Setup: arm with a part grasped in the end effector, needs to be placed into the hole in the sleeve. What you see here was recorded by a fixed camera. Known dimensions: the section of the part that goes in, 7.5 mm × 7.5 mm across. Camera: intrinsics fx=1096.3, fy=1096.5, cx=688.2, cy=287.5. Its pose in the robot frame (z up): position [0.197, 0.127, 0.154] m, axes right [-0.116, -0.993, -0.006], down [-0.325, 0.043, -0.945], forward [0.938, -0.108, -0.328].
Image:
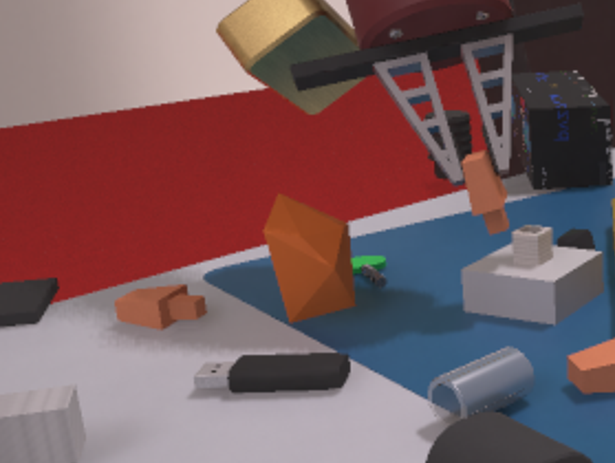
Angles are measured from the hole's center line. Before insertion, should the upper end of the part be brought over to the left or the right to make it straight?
right
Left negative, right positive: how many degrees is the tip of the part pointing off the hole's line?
15°
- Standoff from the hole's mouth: 1.3 mm
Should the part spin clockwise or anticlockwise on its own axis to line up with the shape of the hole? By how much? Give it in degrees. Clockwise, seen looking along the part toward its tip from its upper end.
Hard to tell from this view: probably between 51 deg clockwise and 3 deg anticlockwise. I'd look again from closer, or from another side.
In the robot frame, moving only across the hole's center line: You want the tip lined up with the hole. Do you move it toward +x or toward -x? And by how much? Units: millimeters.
Can't tell exactly from this view: somewhere between 5.0 mm -x and 9.0 mm +x. I'd look again from closer, or from another side.
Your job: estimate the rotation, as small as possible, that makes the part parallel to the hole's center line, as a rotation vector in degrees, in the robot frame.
[15, 0, 0]
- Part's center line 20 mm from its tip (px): (483,183)
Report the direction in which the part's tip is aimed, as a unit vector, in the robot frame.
[0.00, -0.26, -0.97]
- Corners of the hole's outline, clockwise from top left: (517,231), (528,226), (545,228), (535,233)
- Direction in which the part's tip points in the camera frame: [0.26, 0.90, 0.35]
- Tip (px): (499,229)
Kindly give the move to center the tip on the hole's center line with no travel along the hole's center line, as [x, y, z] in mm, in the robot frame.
[2.8, -12.7, 0.0]
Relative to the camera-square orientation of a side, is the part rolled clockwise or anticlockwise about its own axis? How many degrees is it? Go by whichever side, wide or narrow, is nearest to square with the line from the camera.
Hard to tell from this view: probably between 31 deg clockwise and 23 deg anticlockwise. I'd look again from closer, or from another side.
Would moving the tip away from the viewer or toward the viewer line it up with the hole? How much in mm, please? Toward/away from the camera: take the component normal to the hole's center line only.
Hard to tell from this view: probably between 6.0 mm toward and 8.0 mm away. A closer look or another angle would help.
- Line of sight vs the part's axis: 75 deg
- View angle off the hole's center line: 74 deg
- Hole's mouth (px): (531,229)
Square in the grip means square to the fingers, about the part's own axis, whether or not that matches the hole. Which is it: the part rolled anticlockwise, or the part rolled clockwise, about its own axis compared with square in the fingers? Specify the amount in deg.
Unclear from this view: probably between 37 deg clockwise and 17 deg anticlockwise. I'd look again from closer, or from another side.
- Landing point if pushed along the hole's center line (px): (499,232)
